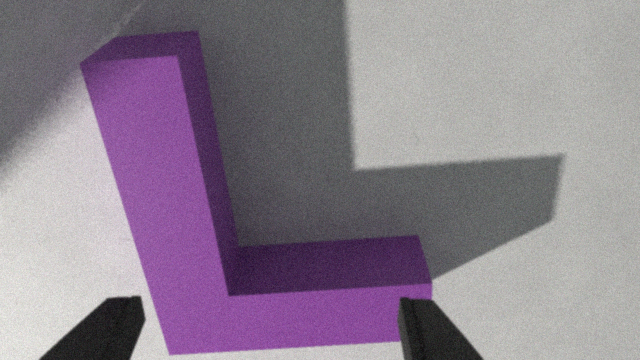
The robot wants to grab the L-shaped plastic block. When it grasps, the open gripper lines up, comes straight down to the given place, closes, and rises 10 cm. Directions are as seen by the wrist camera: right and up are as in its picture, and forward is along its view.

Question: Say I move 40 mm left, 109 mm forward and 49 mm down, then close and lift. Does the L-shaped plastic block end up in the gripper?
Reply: No.

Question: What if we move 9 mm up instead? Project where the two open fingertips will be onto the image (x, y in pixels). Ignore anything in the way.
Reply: (144, 270) and (398, 272)

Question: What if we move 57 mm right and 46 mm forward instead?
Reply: (366, 272) and (551, 273)
